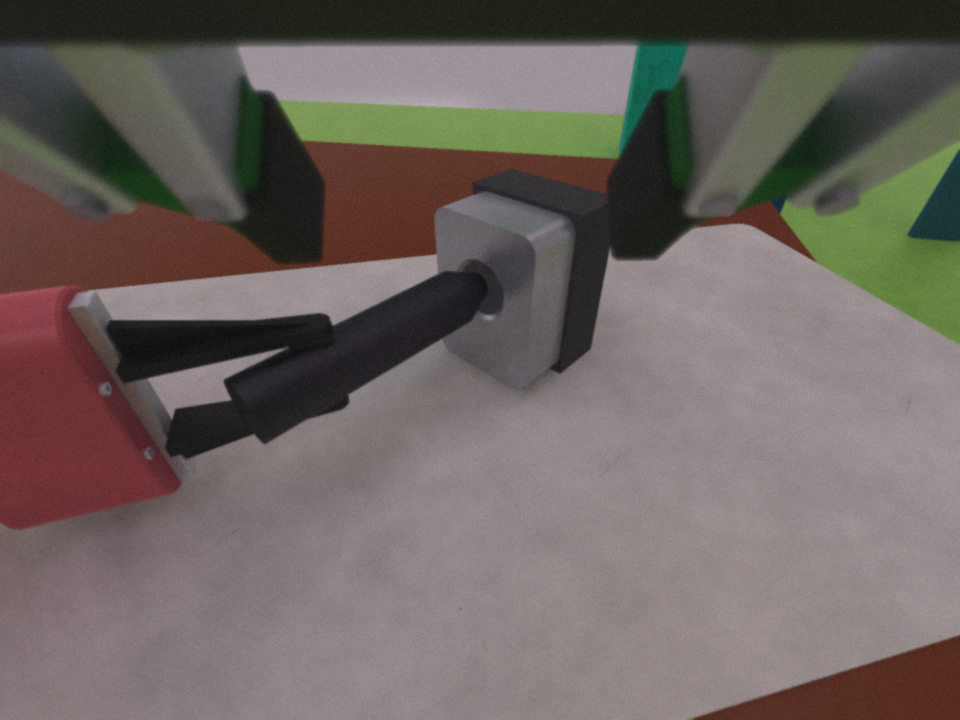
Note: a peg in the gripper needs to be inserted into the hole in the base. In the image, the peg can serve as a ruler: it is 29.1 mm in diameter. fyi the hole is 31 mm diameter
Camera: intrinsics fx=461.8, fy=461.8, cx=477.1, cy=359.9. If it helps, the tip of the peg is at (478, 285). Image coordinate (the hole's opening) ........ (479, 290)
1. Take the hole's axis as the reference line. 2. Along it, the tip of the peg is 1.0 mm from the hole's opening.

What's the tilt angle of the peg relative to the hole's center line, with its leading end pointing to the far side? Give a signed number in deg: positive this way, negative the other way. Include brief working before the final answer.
Leading end at (478, 285)
50 mm back along its center line: (404, 325)
If it were straight, that would be at (406, 324)
The difference has a component of 2.0 px to the far side
At about 1.05 px/mm, that's 2.0 / 1.05 = 1.9 mm
Its tail end leans asin(1.9 / 50) = 2° that way, so its leading end points to the near side
Answer: -2
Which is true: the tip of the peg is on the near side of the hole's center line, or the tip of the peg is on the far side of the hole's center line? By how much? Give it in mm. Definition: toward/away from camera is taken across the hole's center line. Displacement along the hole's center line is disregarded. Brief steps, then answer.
Leading end at (478, 285), hole at (479, 290)
Gap along the axis ≈ 1.0 mm
Pushed straight in, it lands at (480, 284)
Its miss has a component of 3.3 px to the near side
Scale that way ≈ 1.2 px/mm
Offset = 3.3 / 1.2 = 2.8 mm
Answer: near side, 2.8 mm
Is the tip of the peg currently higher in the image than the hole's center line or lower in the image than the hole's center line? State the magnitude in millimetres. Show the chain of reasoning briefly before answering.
Leading end at (478, 285), hole at (479, 290)
Gap along the axis ≈ 1.0 mm
Pushed straight in, it lands at (480, 284)
Its miss has a component of 5.0 px toward the top of the picture
Scale that way ≈ 1.89 px/mm
Offset = 5.0 / 1.89 = 2.6 mm
Answer: higher, 2.6 mm
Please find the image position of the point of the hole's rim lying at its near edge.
(496, 281)
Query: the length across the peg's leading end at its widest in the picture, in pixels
26 px
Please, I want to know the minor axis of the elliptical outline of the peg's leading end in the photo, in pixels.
16 px
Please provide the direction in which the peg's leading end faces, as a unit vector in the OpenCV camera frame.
[0.70, -0.47, 0.54]
